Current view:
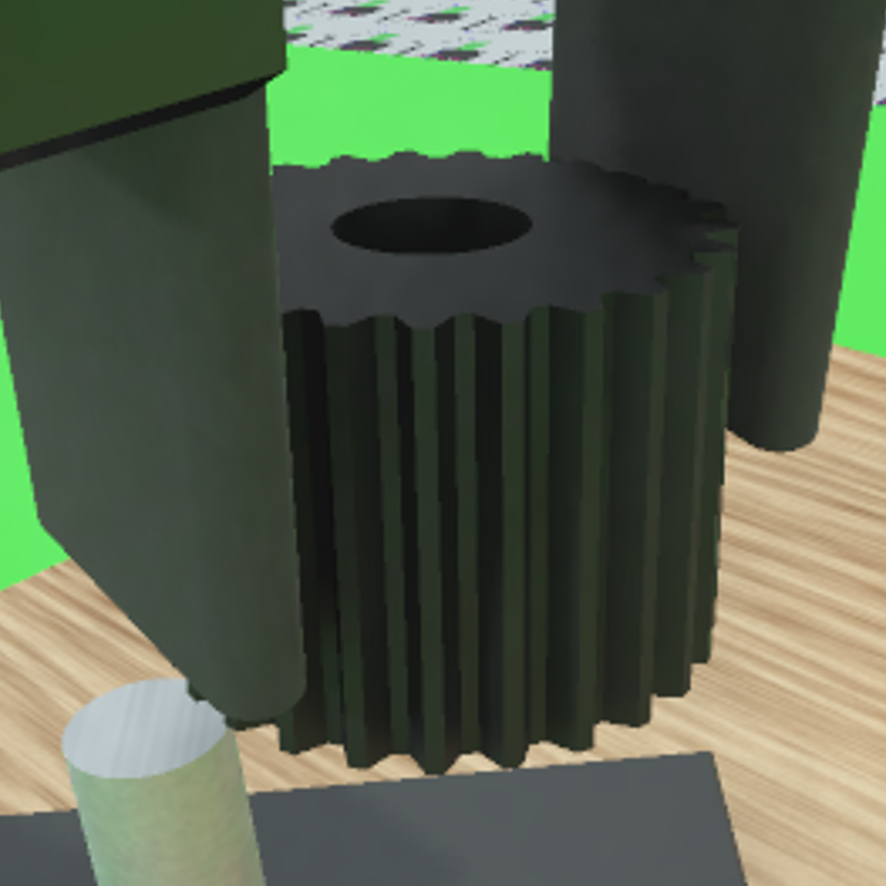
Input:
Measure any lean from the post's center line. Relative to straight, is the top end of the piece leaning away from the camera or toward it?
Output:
It leans 1.8 degrees away from the camera.
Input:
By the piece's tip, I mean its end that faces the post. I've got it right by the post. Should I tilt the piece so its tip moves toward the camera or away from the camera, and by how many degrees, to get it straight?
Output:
Tip away from the camera, 1.8°
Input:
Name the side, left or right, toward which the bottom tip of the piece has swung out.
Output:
left
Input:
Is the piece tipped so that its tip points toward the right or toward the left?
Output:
Its tip points toward the left.
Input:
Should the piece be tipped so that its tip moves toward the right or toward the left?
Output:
Its tip should move toward the right.
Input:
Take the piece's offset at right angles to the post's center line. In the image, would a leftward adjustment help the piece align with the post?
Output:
Yes
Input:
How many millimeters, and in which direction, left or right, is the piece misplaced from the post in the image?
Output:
15 mm, right
